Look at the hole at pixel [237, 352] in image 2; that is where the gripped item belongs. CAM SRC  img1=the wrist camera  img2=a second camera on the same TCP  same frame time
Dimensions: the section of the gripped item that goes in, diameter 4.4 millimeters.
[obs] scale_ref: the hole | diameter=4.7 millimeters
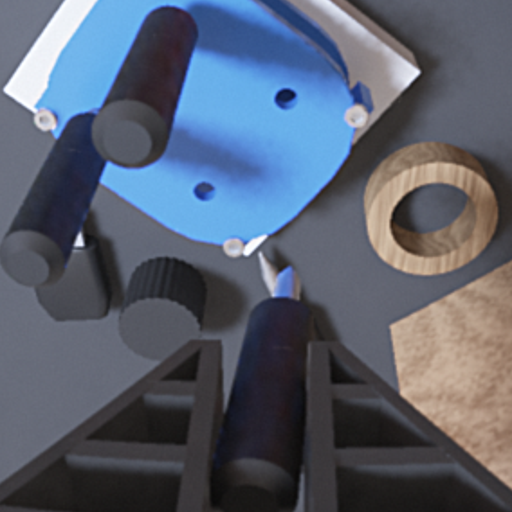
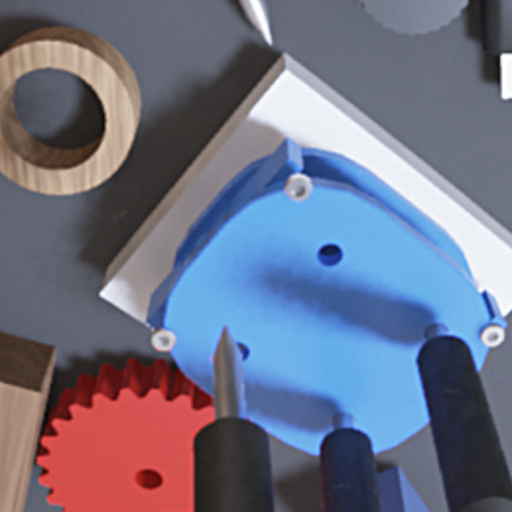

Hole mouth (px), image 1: (286, 99)
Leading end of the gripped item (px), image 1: (290, 267)
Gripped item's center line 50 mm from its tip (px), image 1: (264, 426)
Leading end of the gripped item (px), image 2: (225, 325)
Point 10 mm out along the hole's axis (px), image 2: (235, 384)
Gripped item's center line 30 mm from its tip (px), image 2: (232, 488)
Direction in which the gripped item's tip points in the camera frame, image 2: [-0.01, -0.64, 0.77]
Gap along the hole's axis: 24.9 mm
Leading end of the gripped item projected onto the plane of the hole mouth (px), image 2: (230, 248)
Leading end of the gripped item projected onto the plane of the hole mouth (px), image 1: (290, 197)
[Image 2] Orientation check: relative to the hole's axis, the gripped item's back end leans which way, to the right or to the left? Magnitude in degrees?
Right, 4°
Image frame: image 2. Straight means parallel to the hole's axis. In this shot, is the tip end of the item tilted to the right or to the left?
It's tilted to the left.
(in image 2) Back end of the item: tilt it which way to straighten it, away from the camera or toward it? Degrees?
Toward the camera, 11°
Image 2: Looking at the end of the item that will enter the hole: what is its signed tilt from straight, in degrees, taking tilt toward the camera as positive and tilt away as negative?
11°
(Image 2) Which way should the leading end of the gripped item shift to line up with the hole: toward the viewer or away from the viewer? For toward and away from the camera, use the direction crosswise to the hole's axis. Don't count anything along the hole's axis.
Away
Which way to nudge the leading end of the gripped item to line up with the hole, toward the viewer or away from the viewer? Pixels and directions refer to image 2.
Away
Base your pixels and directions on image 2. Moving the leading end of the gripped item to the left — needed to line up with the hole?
No
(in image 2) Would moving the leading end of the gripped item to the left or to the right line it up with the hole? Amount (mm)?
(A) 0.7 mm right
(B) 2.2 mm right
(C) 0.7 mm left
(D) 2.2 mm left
B
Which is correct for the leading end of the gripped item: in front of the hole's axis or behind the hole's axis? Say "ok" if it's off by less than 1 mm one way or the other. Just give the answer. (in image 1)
Behind
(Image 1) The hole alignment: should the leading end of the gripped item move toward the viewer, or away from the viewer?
Toward
